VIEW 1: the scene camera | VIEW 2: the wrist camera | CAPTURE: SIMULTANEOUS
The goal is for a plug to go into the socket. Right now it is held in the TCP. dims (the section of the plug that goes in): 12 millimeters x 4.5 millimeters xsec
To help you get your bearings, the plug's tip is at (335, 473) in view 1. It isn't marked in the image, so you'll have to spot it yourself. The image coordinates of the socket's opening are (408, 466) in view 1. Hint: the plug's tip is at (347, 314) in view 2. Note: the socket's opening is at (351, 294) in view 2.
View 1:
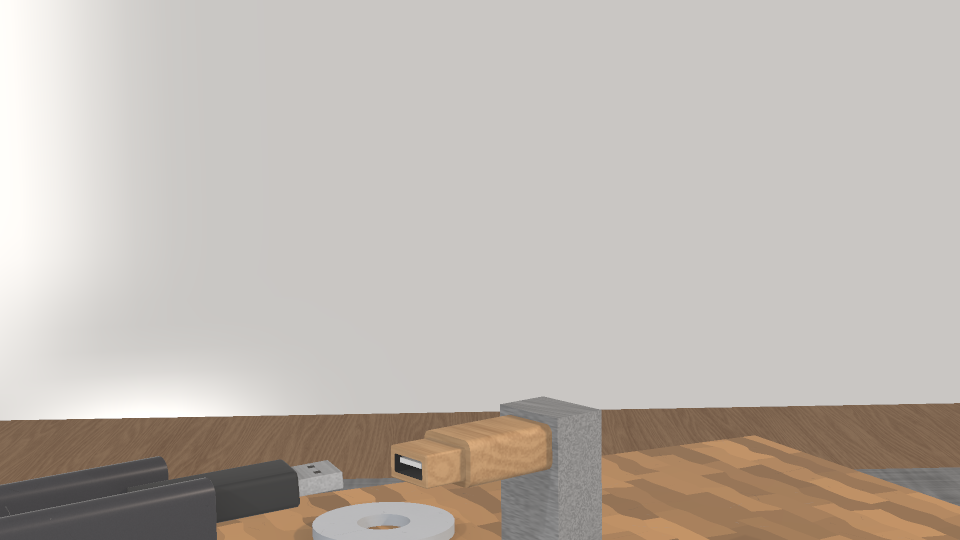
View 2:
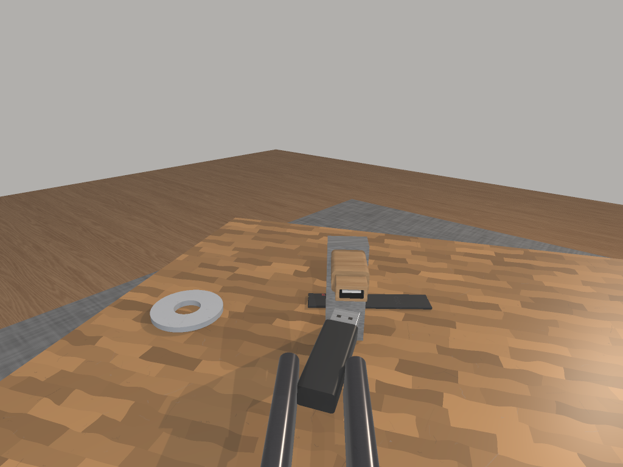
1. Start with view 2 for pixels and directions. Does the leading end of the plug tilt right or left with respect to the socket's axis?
Right
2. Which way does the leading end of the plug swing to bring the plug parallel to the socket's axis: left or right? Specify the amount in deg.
Left, 15°
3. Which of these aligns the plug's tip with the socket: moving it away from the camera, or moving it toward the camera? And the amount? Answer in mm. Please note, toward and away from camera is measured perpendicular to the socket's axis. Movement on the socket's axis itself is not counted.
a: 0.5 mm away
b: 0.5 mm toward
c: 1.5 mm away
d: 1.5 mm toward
c
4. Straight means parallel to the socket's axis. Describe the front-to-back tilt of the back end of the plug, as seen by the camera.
Leaning away from the camera
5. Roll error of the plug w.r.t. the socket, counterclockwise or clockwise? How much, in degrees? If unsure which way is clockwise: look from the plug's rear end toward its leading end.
Clockwise, 1°
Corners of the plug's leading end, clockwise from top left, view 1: (328, 459), (342, 471), (344, 488), (329, 476)
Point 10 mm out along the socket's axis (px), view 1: (376, 473)
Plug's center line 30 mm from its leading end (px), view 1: (221, 495)
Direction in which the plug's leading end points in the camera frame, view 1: [0.91, -0.12, 0.39]
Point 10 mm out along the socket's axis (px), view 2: (352, 304)
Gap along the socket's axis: 20.6 mm
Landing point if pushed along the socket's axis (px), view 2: (345, 292)
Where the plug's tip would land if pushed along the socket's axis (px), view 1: (400, 460)
